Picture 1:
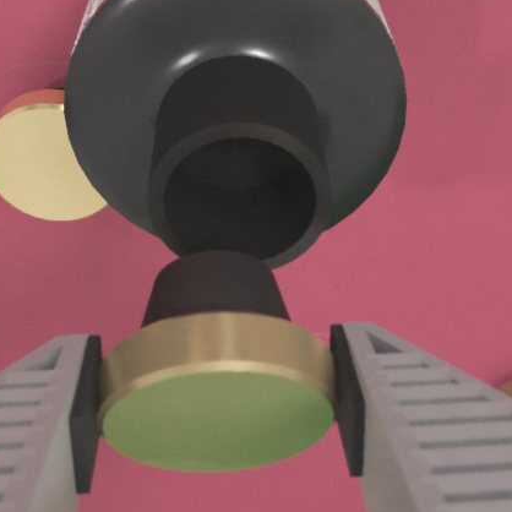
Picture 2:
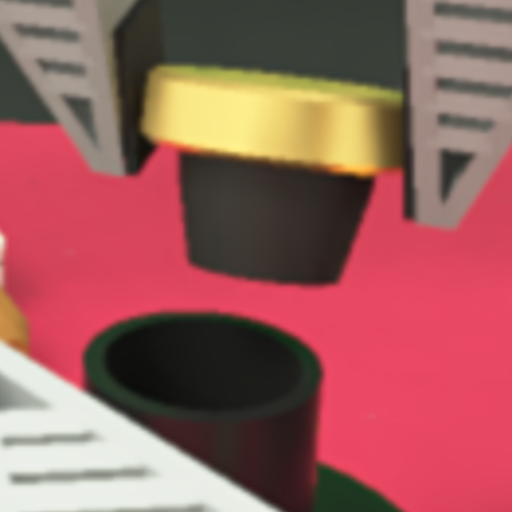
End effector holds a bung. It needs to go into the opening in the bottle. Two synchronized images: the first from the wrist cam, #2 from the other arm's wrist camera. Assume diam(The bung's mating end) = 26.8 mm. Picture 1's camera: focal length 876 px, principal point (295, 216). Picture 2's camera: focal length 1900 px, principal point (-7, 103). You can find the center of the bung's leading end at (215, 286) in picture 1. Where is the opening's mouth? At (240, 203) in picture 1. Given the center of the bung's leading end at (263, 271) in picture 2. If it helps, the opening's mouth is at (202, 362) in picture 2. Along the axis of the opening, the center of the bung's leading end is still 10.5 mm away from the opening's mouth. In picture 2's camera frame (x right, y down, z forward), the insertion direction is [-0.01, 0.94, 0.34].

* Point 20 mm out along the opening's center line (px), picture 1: (242, 275)
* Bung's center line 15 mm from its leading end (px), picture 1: (217, 363)
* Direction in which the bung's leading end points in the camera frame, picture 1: [-0.08, -0.78, 0.62]
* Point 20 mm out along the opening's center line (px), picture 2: (209, 227)
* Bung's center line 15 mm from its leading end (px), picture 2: (276, 162)
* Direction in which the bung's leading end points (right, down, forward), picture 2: [-0.11, 0.99, 0.08]
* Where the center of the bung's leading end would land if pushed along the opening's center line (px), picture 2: (258, 339)
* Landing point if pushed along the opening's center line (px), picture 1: (215, 249)
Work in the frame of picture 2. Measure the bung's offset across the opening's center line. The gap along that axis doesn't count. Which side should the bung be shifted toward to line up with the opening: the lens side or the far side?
the lens side
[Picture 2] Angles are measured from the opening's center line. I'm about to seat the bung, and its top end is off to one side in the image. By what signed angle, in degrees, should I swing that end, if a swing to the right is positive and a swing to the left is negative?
-3°
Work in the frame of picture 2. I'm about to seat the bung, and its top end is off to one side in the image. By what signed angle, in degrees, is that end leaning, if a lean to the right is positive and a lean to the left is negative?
3°
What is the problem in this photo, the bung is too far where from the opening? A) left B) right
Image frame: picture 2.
B
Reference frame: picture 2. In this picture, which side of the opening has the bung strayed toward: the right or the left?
It has strayed toward the right.
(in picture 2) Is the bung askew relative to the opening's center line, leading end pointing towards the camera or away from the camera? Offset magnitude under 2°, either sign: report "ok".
Towards
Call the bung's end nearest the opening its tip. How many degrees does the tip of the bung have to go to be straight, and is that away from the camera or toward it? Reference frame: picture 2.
16°, away from the camera
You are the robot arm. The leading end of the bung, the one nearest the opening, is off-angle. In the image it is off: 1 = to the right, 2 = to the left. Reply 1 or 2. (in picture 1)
2
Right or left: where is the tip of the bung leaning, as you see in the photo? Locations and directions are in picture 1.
left
